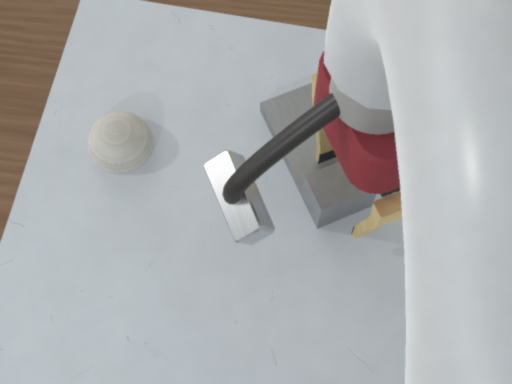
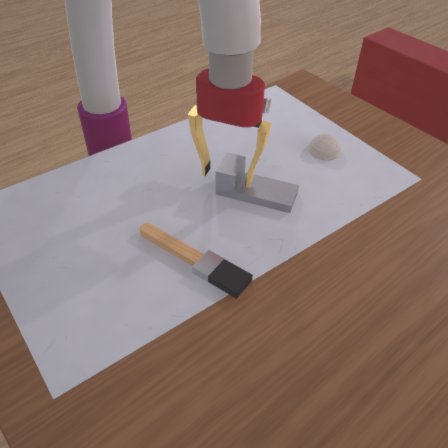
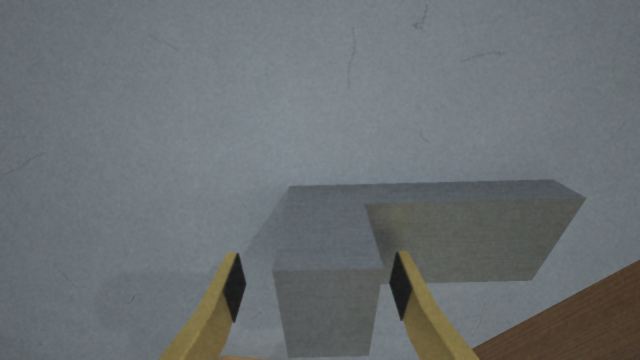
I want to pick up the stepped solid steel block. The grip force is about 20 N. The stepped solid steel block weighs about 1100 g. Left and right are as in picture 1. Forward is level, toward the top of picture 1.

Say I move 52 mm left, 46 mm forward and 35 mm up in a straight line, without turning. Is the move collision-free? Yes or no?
No
